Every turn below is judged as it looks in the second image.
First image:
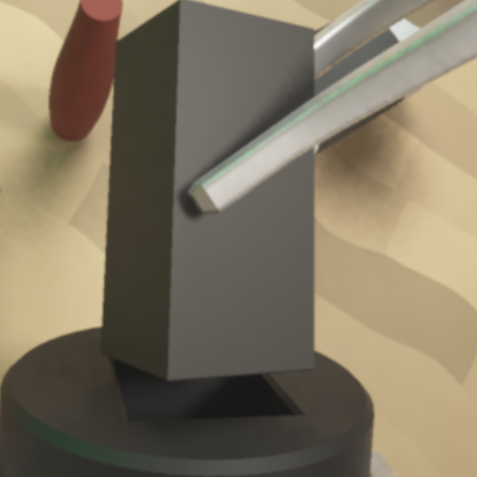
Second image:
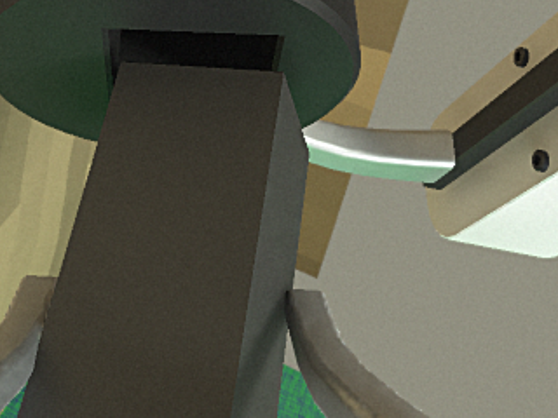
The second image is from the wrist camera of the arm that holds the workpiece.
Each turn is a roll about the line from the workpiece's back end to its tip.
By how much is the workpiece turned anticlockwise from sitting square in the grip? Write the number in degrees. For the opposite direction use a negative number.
15.9

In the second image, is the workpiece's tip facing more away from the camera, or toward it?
Away

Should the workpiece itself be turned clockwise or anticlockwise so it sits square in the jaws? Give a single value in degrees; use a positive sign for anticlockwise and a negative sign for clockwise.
-15.9
